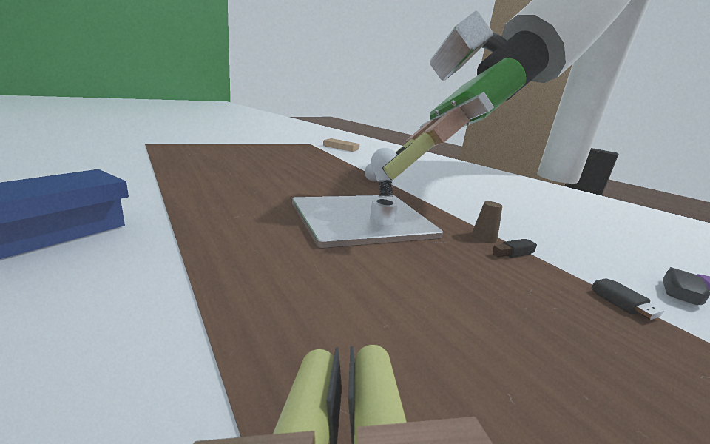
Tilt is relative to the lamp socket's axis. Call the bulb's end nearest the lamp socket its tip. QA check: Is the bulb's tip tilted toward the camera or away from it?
The tip is tilted 16.1° toward the camera.
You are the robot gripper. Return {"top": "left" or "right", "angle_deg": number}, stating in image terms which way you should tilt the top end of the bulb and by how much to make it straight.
{"top": "right", "angle_deg": 10.5}
